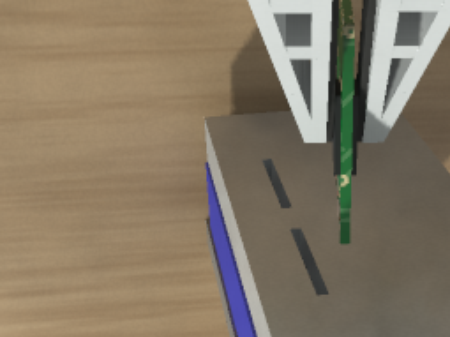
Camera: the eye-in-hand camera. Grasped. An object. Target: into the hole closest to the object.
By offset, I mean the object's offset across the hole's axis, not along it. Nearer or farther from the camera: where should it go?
farther
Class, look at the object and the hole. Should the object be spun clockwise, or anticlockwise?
anticlockwise
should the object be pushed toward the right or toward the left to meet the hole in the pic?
toward the left
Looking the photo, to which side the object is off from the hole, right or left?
Right
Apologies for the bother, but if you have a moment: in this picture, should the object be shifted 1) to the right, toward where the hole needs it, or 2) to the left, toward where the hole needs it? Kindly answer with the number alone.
2
